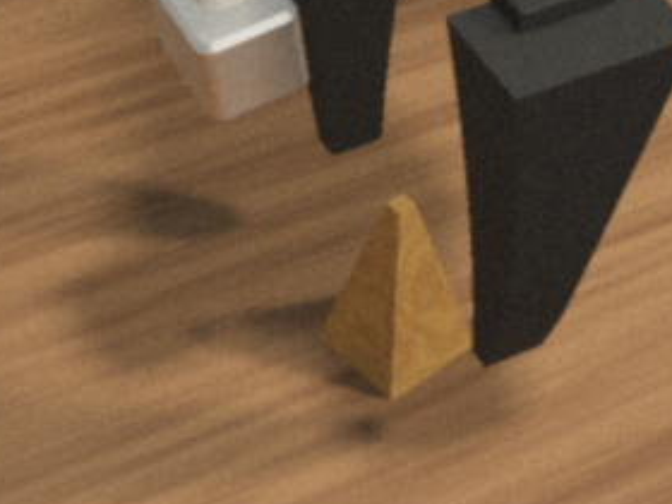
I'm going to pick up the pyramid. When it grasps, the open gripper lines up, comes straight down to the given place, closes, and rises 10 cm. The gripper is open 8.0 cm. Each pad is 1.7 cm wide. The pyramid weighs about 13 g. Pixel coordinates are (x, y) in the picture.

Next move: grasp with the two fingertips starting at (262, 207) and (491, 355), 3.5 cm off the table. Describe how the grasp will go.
It's held firmly, and lifts cleanly.
